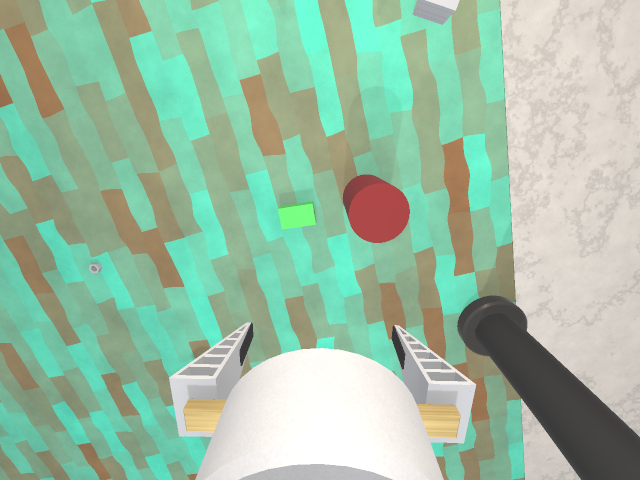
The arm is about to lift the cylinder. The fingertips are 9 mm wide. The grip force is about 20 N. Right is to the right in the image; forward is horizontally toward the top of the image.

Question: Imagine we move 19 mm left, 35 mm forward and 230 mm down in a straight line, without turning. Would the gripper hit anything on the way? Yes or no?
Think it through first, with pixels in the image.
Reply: Path of the gripper's tip: (322, 330) to (309, 202)
Height above the table: 232 mm to 2 mm
After 135 mm, a finger hits the cylinder at (353, 230).
Answer: Yes
